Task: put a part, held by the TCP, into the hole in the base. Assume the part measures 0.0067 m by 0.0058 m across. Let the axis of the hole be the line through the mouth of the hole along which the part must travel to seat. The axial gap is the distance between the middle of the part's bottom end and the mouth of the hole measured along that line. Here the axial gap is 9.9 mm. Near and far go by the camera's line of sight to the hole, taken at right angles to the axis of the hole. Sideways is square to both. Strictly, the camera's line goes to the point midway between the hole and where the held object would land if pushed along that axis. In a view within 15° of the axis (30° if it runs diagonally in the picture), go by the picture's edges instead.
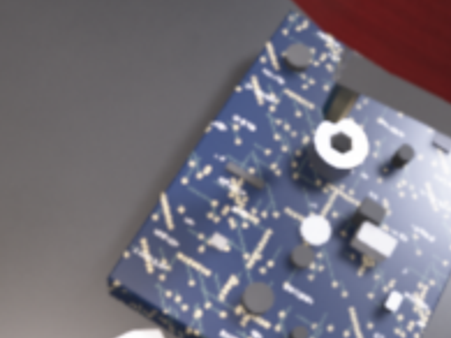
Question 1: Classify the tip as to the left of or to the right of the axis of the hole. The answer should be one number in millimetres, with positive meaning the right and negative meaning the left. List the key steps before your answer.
Tip at [332, 115], hole at [341, 142]
Gap along the axis ≈ 9.9 mm
Pushed straight in, it lands at [322, 132]
Its miss has a component of 21.3 px to the left
Scale that way ≈ 3.8 px/mm
Offset = 21.3 / 3.8 = 5.6 mm
Final answer: -5.6
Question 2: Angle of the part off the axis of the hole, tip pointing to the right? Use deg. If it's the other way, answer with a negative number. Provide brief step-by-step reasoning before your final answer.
Tip at [332, 115]
10 mm back along its center line: [343, 97]
If it were straight, that would be at [343, 96]
The difference has a component of 0.1 px to the left
At about 4.2 px/mm, that's 0.1 / 4.2 = 0.0 mm
Its rear end leans asin(0.0 / 10) = 0° that way
Final answer: 0
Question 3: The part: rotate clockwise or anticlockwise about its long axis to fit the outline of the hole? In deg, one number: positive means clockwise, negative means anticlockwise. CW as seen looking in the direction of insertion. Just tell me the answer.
7
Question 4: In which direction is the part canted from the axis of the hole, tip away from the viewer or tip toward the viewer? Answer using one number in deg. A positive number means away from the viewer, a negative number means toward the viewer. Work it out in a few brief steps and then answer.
Tip at [332, 115]
10 mm back along its center line: [343, 97]
If it were straight, that would be at [343, 96]
The difference has a component of 1.0 px toward the viewer
At about 3.44 px/mm, that's 1.0 / 3.44 = 0.3 mm
Its rear end leans asin(0.3 / 10) = 2° that way, so its tip points away from the viewer
Final answer: 2
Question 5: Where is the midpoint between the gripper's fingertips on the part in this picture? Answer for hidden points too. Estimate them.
[358, 71]
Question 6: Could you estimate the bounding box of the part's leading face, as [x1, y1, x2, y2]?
[321, 104, 344, 126]
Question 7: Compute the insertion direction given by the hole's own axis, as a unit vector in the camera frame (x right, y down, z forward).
[-0.08, 0.26, 0.96]
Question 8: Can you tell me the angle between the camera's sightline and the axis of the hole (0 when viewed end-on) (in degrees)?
30°
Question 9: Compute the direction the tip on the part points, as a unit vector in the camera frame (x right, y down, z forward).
[-0.06, 0.24, 0.97]
